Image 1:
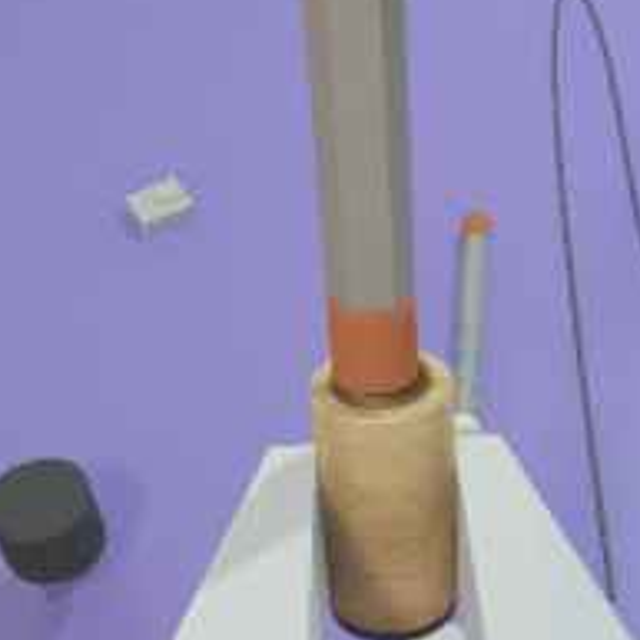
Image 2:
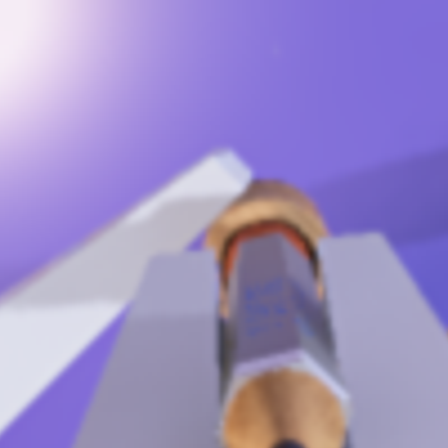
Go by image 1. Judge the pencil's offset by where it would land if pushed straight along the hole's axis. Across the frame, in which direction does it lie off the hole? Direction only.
left
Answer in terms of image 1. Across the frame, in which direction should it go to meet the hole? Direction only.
right
